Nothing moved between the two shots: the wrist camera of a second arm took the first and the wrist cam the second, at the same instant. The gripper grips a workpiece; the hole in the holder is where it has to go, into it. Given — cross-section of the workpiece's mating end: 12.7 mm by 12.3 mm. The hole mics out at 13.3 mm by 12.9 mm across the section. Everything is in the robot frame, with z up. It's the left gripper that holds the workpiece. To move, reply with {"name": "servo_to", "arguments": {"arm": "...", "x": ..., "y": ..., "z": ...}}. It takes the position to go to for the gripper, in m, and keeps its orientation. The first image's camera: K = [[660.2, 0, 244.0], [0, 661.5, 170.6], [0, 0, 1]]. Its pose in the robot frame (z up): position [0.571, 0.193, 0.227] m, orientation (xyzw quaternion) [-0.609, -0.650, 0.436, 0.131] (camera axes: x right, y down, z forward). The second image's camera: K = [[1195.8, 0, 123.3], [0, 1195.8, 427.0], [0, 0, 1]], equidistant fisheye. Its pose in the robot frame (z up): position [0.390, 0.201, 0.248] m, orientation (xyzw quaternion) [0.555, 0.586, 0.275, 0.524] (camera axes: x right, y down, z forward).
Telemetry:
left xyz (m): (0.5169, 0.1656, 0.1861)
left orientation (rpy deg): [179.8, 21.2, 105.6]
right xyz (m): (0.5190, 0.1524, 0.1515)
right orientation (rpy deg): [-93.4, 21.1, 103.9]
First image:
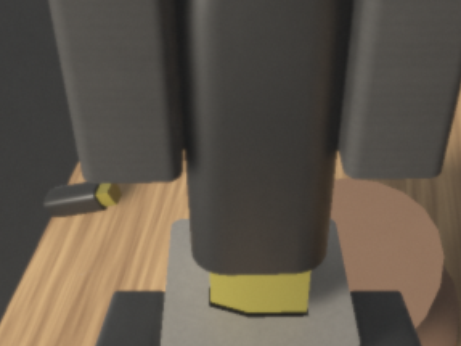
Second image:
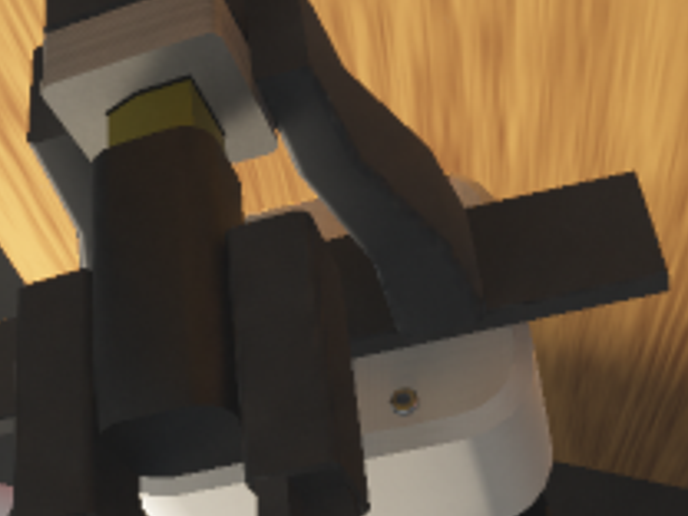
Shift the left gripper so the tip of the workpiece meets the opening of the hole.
{"name": "servo_to", "arguments": {"arm": "left", "x": 0.5169, "y": 0.1654, "z": 0.1857}}

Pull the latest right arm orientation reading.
[-93.4, 21.1, 103.9]
